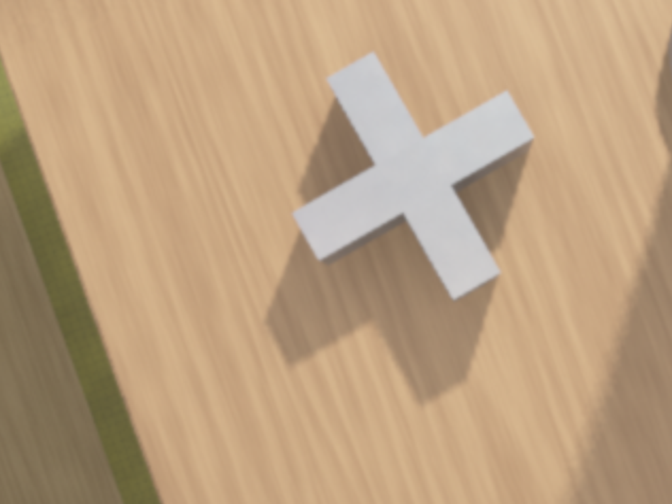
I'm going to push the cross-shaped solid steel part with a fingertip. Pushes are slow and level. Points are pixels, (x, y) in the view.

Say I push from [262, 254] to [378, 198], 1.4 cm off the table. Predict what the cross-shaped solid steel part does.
It slides along with almost no turn.
